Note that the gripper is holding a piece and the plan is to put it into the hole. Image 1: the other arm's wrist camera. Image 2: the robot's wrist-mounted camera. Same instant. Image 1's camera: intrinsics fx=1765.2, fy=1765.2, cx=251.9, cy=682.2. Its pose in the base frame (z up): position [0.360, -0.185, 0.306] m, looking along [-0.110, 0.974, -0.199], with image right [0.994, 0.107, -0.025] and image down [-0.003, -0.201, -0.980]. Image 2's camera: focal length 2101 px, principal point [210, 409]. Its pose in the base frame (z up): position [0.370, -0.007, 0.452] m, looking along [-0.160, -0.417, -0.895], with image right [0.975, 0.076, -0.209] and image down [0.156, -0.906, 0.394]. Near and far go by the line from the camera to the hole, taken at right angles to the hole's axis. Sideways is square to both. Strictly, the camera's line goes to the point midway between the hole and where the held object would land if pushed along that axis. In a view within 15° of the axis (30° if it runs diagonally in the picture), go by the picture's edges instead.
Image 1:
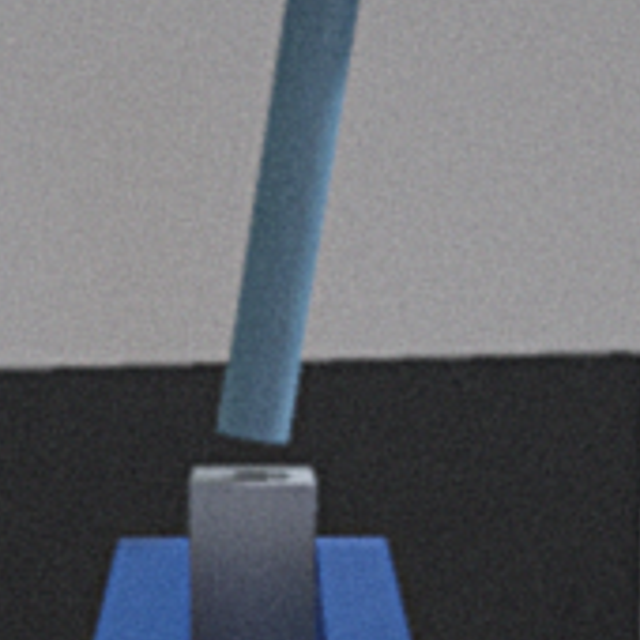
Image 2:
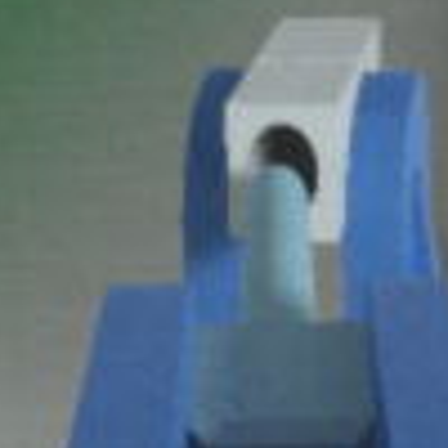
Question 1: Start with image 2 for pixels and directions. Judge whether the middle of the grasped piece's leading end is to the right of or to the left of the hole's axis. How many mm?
Right, 1 mm
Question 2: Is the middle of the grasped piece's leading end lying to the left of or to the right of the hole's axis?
Right
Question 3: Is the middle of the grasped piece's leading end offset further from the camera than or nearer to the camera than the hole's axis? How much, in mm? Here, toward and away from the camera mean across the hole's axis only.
Further, 2 mm
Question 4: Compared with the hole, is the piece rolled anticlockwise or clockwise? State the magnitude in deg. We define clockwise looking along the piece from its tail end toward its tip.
0.0 degrees
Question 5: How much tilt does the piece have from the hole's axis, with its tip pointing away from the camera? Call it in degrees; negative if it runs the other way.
4.4
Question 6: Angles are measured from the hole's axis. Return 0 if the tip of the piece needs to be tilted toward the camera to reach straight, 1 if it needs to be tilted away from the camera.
0
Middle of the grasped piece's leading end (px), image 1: [251, 436]
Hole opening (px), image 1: [252, 476]
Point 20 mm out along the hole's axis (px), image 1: [252, 187]
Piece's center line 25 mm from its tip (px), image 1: [311, 68]
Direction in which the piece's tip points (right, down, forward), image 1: [-0.16, 0.97, 0.20]
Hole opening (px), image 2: [282, 173]
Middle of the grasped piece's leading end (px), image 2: [276, 210]
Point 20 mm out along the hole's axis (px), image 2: [238, 258]
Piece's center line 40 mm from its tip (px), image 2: [280, 417]
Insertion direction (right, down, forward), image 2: [0.18, -0.40, 0.90]
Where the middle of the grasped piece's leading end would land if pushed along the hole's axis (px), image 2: [282, 198]
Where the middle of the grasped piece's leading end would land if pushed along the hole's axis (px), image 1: [251, 478]
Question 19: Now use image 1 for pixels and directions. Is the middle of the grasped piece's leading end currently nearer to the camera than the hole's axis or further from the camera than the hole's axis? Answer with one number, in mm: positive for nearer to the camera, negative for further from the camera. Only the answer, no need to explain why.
2
